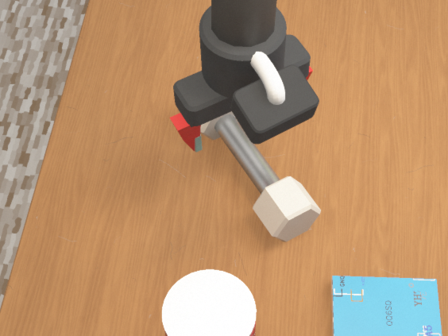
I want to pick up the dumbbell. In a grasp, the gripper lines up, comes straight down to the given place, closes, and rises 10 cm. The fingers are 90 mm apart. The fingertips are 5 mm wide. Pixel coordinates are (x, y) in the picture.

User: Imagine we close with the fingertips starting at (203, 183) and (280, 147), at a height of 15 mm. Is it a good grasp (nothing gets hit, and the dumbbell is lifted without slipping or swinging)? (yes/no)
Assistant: yes
